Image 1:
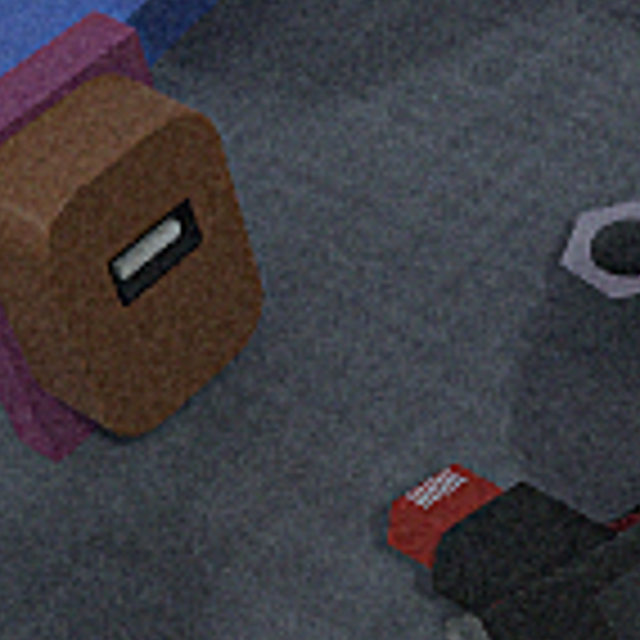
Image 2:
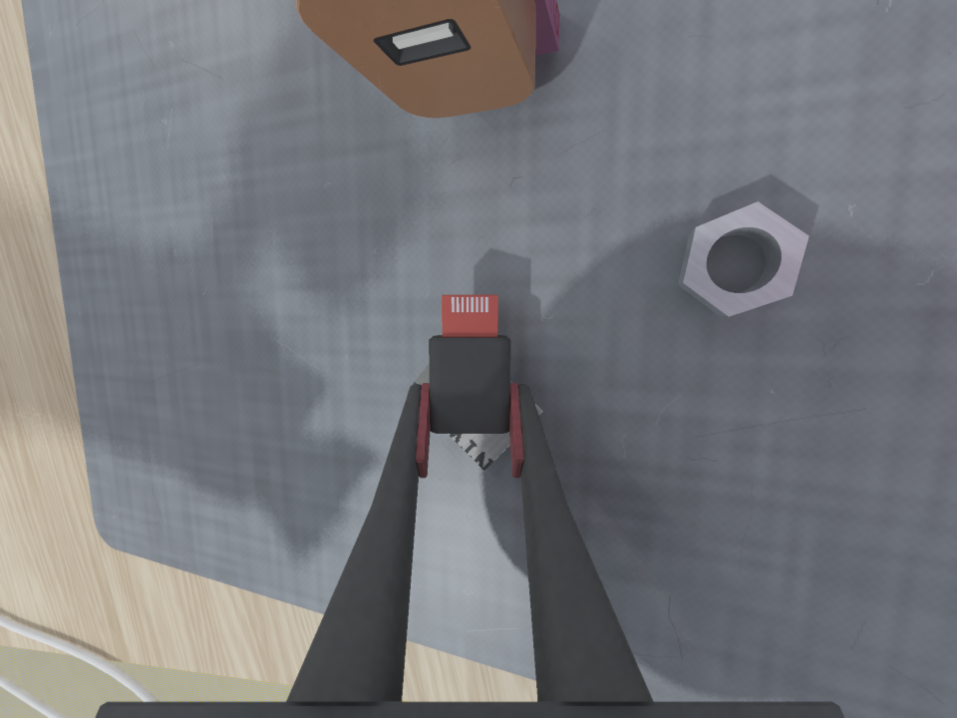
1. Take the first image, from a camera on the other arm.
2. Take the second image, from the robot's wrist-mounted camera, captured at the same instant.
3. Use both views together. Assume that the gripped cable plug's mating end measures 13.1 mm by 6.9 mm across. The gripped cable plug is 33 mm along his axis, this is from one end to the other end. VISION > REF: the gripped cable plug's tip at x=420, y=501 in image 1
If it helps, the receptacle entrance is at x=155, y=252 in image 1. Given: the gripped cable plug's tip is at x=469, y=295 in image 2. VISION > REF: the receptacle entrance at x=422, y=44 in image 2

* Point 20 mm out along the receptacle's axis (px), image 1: x=266, y=312
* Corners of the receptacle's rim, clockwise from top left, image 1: x=112, y=263, x=185, y=203, x=197, y=241, x=126, y=301
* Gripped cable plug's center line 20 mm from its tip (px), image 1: x=537, y=568
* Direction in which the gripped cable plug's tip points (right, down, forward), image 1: [-0.83, -0.41, 0.37]
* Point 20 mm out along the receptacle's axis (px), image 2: x=425, y=167
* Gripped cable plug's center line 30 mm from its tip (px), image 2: x=469, y=416
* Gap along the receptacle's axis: 42 mm
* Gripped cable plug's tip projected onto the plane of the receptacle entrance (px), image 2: x=469, y=105
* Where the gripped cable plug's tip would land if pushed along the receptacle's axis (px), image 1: x=193, y=373
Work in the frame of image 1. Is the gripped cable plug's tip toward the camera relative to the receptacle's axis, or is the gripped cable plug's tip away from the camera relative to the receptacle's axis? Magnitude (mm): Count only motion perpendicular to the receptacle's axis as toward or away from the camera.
Away, 21 mm
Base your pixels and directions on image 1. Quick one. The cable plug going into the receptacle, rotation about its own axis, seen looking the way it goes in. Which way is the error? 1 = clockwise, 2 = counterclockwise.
1
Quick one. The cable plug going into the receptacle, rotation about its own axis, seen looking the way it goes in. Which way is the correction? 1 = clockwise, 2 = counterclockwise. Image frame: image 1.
2
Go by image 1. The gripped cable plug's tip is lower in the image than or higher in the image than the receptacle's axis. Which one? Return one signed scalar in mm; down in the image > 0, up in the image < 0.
12
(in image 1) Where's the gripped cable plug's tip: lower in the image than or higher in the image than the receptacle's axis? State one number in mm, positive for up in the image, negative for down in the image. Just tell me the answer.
-12
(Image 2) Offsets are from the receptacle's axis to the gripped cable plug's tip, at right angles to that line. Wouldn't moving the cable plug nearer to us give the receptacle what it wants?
Yes
